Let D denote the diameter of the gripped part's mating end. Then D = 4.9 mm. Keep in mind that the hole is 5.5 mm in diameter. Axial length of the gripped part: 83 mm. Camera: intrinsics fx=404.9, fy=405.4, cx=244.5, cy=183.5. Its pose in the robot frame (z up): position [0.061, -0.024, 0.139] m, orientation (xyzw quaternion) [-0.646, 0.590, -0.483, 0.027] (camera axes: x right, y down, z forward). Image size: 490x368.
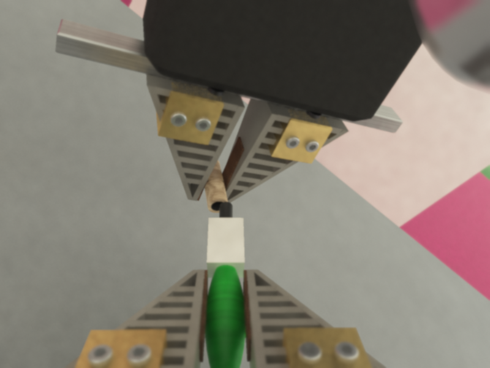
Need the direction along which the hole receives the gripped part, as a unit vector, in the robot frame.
[1.00, 0.00, -0.04]

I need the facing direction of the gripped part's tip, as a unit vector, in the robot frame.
[0.99, -0.12, 0.07]

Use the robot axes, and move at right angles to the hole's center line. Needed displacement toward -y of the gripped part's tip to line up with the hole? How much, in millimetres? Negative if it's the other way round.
-0.6

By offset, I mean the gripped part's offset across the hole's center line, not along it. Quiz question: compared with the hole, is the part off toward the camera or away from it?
Toward it

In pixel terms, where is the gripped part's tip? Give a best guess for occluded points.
(226, 205)

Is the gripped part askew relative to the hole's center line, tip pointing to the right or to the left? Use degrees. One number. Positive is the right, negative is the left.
9.1

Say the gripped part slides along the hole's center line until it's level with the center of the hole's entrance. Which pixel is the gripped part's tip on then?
(225, 200)

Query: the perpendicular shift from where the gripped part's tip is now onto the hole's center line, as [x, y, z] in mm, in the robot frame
[-0.1, 0.6, -3.8]

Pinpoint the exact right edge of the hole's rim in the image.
(225, 204)

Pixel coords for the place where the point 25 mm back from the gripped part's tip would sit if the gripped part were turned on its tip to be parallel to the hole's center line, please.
(237, 262)

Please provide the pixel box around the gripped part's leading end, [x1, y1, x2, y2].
[219, 201, 232, 209]

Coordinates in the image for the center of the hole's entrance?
(218, 206)

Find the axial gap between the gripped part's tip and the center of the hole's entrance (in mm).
2.6

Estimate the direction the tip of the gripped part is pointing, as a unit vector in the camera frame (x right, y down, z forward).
[-0.03, -0.74, 0.68]

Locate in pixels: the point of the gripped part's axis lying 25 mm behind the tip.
(225, 264)
